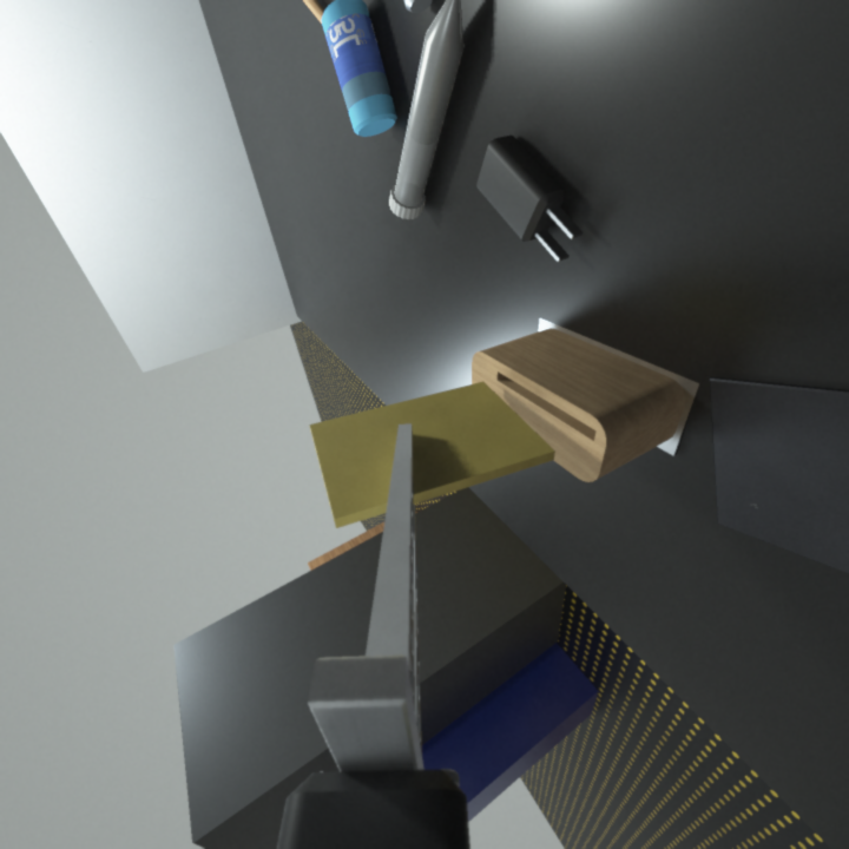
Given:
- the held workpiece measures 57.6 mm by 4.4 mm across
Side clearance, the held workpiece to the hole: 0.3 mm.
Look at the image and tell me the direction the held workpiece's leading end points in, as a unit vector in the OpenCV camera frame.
[0.94, -0.25, 0.25]

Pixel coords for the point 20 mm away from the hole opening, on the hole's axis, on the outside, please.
[503, 417]

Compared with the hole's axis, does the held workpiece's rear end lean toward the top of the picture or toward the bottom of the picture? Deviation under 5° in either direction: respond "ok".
Up

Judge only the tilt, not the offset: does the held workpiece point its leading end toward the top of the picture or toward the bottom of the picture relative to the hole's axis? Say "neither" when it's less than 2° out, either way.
Down

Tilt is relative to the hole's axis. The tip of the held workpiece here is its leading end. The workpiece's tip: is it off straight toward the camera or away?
Toward, by 7.8°.

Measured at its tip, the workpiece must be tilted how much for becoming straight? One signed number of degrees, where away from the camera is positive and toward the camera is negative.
+7.8°

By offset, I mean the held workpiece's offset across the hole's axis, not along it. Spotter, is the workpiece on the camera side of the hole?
No

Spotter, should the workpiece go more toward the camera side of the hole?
Yes

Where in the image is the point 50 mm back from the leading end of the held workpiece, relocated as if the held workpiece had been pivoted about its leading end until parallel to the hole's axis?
[413, 458]

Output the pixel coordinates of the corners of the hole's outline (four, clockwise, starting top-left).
[497, 371], [596, 430], [594, 441], [497, 380]

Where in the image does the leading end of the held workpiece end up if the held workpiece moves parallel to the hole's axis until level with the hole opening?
[535, 407]

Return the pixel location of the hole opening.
[540, 402]

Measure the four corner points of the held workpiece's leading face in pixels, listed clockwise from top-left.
[483, 381], [555, 450], [554, 460], [483, 389]

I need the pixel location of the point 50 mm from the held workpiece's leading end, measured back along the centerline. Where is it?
[404, 446]

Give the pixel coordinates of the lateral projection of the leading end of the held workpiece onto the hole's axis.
[519, 411]

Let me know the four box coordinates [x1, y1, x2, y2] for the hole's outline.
[497, 371, 596, 441]

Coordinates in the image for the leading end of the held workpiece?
[514, 415]
